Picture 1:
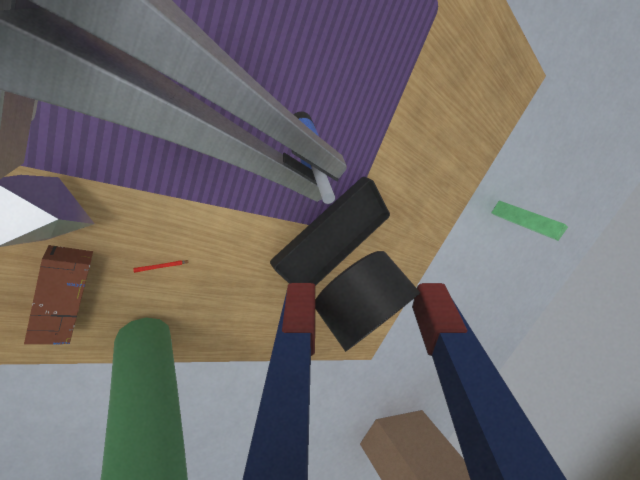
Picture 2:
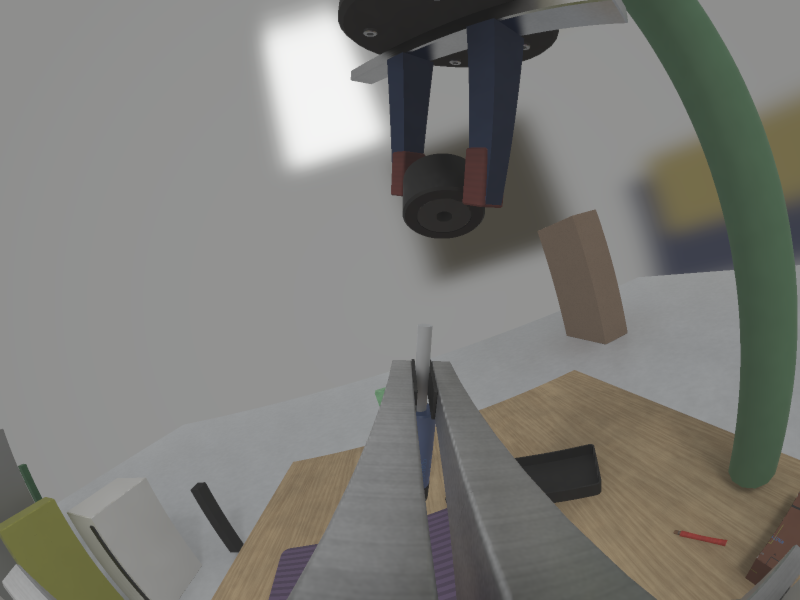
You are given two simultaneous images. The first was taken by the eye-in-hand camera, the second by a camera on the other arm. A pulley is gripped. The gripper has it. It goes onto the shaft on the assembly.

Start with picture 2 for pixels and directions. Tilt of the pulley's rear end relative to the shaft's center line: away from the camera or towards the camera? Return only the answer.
Away

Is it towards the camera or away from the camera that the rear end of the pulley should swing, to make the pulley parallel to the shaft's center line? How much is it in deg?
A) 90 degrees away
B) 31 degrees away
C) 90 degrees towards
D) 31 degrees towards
D

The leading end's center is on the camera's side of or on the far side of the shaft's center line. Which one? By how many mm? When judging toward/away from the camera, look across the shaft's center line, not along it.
2 mm to the far side

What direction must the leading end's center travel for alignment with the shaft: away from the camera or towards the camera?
Towards

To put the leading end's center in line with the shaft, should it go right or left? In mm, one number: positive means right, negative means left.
-4

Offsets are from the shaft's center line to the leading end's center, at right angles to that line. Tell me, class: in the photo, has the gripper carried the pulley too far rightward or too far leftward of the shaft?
It has carried it too far rightward.
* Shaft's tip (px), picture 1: x=328, y=198
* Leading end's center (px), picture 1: x=348, y=278
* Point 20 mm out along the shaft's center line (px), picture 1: x=341, y=232
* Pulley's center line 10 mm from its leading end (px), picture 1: x=369, y=305
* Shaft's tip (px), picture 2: x=425, y=325
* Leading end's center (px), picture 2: x=444, y=216
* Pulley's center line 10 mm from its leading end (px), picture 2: x=442, y=194
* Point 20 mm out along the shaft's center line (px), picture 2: x=428, y=264
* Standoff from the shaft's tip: 36 mm
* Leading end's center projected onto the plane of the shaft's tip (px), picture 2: x=438, y=324
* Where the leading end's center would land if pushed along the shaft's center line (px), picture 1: x=325, y=208
